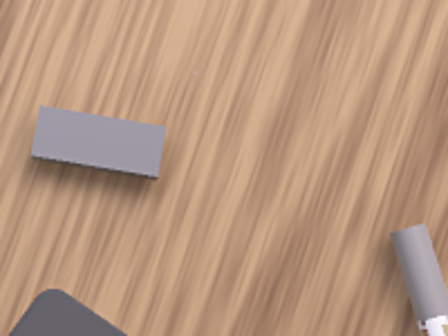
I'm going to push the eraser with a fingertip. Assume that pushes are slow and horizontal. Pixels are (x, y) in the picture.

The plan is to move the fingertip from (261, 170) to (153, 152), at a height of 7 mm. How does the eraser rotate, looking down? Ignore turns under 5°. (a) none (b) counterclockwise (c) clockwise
a
